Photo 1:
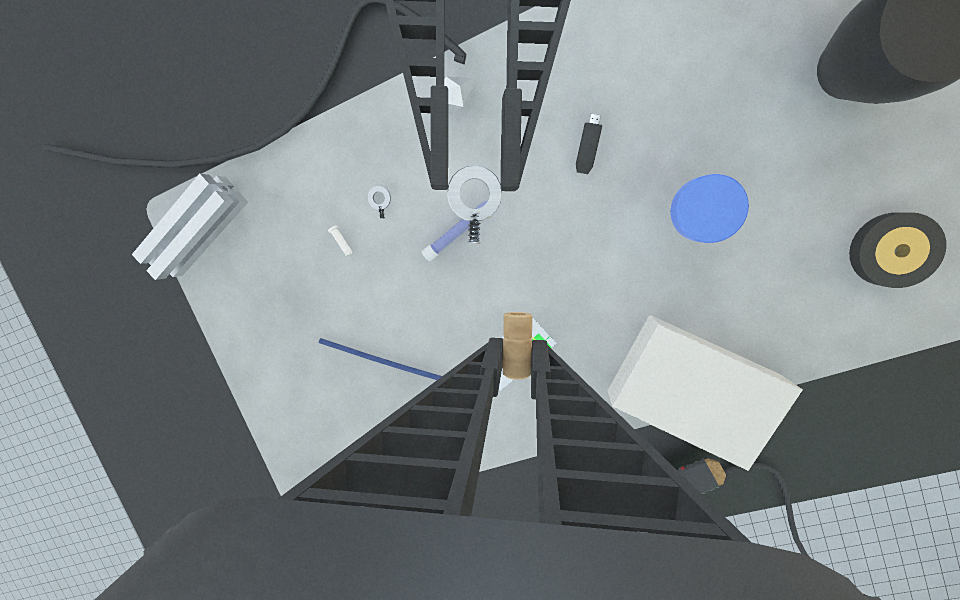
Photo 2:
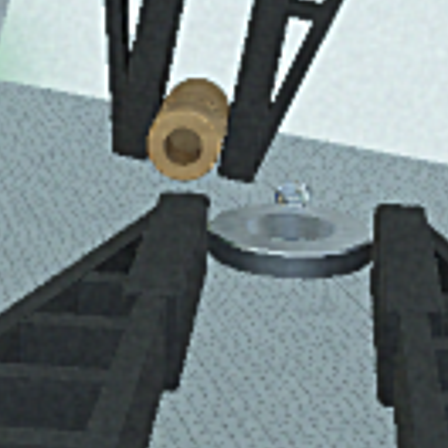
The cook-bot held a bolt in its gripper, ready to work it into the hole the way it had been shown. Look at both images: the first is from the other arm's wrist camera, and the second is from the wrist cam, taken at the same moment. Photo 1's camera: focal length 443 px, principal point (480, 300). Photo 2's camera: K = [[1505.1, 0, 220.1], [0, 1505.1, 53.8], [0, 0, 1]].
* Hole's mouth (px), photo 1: (518, 314)
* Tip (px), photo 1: (474, 243)
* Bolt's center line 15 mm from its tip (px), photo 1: (474, 201)
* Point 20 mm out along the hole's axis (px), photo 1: (519, 260)
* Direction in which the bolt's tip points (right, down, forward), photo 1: [-0.01, 0.99, 0.14]
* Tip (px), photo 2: (293, 197)
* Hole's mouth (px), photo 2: (183, 146)
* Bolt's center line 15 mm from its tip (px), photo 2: (290, 232)
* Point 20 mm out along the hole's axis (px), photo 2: (168, 184)
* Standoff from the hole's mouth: 26.1 mm
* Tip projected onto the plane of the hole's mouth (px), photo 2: (298, 146)
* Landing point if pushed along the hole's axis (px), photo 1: (473, 314)
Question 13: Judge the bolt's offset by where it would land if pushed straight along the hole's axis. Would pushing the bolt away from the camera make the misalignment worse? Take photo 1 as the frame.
No
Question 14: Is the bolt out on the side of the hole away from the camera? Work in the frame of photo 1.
No
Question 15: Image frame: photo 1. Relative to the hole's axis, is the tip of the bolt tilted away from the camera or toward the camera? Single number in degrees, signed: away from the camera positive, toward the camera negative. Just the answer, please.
1
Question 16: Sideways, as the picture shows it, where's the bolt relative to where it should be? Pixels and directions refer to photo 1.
Too far left
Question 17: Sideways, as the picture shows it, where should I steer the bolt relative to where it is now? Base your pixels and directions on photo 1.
Further right
